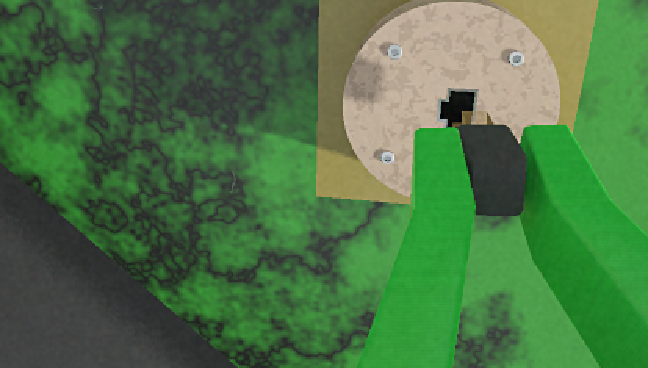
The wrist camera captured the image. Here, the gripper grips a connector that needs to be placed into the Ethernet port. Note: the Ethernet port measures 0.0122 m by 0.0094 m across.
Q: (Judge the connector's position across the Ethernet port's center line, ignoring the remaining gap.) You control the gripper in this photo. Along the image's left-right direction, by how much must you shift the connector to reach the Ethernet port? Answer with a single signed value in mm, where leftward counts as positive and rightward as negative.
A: +2.0 mm
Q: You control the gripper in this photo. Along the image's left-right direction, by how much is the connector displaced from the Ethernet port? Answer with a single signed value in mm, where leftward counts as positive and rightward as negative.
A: -2.0 mm
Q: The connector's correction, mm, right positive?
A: -2.0 mm
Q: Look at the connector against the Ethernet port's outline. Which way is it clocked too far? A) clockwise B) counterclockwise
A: B
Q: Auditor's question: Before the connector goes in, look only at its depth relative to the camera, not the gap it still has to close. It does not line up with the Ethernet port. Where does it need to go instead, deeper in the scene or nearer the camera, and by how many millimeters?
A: Nearer the camera, 1.3 mm
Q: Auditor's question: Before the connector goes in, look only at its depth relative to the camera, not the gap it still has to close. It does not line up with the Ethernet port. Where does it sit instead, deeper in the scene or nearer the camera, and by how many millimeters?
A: Deeper in the scene, 1.3 mm
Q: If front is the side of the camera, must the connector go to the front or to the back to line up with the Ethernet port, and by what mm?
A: To the front, 1.3 mm.
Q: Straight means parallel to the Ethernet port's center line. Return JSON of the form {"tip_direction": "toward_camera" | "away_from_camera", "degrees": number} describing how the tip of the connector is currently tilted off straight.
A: {"tip_direction": "away_from_camera", "degrees": 3}
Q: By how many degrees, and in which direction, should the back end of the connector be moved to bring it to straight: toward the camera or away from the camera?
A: 3°, away from the camera
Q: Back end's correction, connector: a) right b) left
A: b
